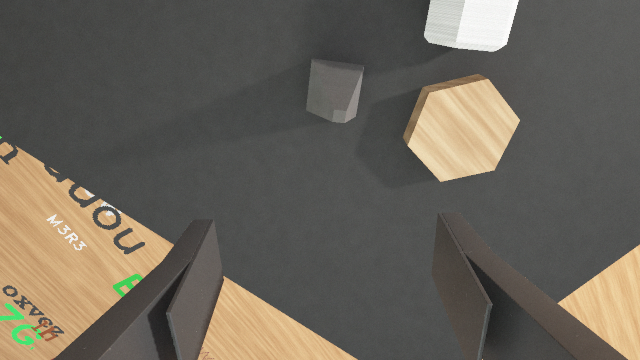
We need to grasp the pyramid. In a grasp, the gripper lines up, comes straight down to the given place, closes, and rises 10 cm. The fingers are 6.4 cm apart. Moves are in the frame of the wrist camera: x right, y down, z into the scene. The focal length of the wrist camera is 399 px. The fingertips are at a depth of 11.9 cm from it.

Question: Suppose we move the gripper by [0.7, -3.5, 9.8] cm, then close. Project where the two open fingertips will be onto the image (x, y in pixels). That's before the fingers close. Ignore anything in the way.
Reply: [277, 153] and [395, 150]

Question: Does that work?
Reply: No.

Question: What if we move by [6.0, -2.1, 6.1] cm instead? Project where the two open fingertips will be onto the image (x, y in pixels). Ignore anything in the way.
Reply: [385, 179] and [527, 175]

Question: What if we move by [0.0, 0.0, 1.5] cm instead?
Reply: [230, 242] and [421, 237]

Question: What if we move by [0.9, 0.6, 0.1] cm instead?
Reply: [251, 270] and [464, 265]

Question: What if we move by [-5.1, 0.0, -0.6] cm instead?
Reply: [35, 254] and [260, 248]
